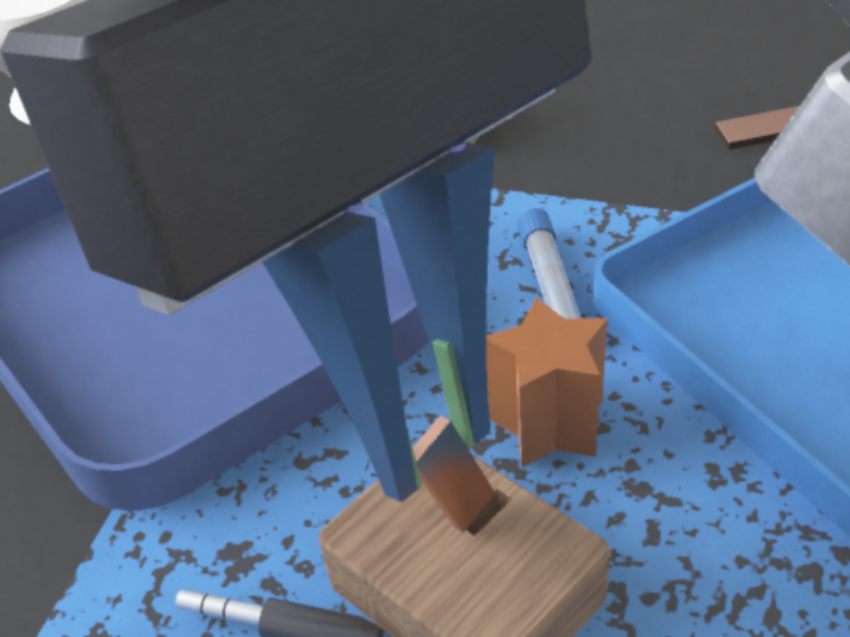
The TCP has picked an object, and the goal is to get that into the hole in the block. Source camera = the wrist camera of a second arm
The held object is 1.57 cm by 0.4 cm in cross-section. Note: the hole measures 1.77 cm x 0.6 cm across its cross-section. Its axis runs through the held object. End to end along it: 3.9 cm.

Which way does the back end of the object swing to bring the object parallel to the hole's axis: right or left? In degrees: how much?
right, 17°
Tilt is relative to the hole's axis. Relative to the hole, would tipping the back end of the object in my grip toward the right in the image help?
Yes
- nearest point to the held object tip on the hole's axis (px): (485,504)
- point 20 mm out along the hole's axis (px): (483,470)
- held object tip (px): (475,510)
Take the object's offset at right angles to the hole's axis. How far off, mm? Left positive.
3 mm
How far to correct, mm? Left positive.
-3 mm
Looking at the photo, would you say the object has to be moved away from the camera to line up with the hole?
Yes
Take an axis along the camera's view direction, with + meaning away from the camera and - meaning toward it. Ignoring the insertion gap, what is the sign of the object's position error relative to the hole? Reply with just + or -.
-
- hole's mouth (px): (486,511)
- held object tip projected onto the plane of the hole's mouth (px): (475,517)
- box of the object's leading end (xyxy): [454, 487, 495, 533]
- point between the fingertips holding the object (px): (440,465)
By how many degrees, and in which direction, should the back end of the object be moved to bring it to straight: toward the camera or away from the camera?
3°, away from the camera
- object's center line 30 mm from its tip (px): (439,456)
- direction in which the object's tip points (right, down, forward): [0.37, 0.56, 0.75]
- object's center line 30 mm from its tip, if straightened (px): (469,446)
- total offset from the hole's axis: 4 mm
